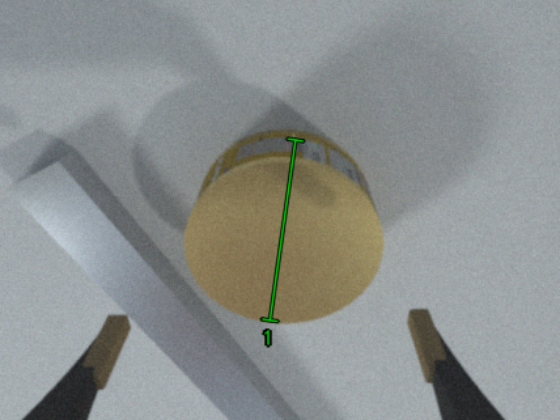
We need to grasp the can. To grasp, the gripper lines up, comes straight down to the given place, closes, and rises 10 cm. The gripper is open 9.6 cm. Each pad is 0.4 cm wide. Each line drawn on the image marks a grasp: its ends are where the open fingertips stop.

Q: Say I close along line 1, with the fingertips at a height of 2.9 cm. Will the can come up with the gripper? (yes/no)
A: yes
